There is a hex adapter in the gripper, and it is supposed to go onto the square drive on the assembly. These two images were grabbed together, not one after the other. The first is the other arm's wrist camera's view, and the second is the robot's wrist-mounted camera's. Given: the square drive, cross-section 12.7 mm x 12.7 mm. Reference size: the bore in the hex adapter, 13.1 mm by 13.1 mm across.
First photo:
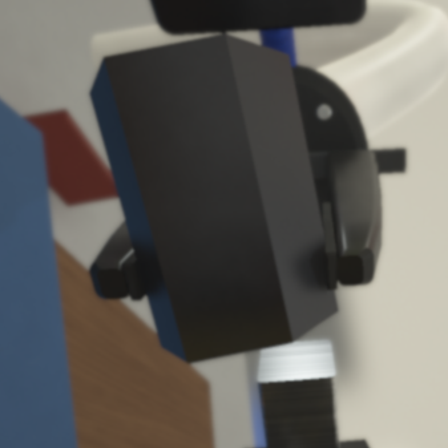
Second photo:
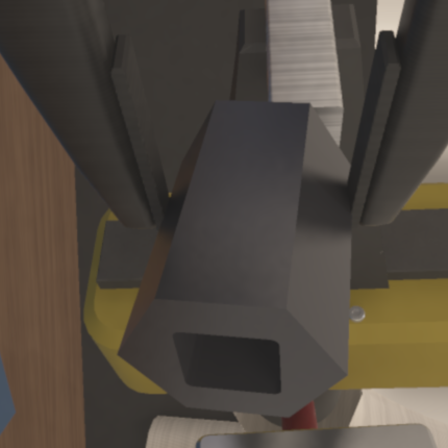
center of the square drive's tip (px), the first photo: (296, 359)
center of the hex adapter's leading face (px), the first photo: (250, 330)
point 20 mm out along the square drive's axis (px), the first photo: (286, 247)
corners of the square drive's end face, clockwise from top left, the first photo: (261, 344), (330, 339), (336, 376), (256, 382)
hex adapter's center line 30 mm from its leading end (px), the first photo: (205, 142)
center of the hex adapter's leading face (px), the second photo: (266, 164)
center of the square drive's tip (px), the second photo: (304, 133)
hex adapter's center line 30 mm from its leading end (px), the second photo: (240, 303)
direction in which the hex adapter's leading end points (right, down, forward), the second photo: [0.13, -0.73, 0.67]
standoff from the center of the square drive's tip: 6.3 mm
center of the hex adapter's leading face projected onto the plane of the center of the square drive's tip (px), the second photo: (265, 136)
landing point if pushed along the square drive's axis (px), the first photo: (255, 363)
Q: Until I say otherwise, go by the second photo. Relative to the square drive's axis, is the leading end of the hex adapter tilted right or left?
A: right
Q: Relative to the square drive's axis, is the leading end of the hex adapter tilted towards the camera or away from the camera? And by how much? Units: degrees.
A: away, 12 deg
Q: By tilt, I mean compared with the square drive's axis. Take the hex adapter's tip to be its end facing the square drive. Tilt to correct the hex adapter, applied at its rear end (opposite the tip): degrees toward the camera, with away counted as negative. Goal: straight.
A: -12°
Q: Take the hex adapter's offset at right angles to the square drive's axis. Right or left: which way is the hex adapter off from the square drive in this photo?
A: It's off to the left.
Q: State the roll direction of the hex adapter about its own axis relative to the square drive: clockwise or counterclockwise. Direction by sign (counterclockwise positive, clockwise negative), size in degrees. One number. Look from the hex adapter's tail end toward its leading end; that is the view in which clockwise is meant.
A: 1
